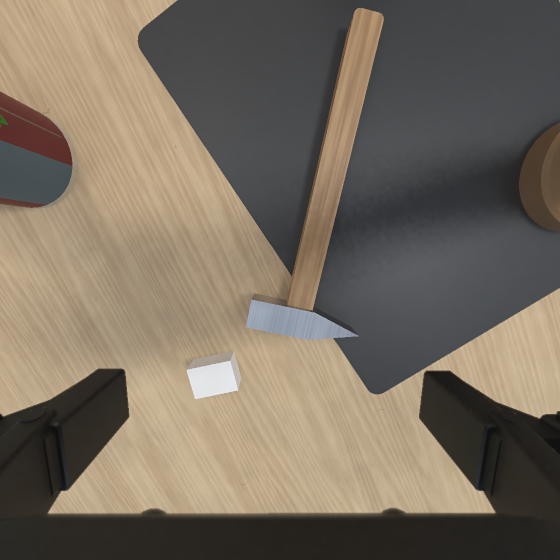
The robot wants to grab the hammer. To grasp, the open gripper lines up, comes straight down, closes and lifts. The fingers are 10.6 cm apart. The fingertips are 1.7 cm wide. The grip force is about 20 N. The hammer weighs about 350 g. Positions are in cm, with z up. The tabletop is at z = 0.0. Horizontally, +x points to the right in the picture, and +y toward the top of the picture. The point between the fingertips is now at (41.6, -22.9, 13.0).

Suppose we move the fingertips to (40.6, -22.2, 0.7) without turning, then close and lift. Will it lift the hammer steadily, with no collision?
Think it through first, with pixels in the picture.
Open fingertips: (201, 296) and (326, 298)
Their height above the table: 0.7 cm
Way in: clear.
The fingers overlap it by 1.7 cm from their tips.
Width at the pads: 5.2 cm
Once gripped, the pads press on it about 10° from head-on.
Weight: about 350 g
Center of mass: (297, 300), 1.1 cm horizontally from the middle of where it's gripped
The pads can hold that.
Answer: Yes.
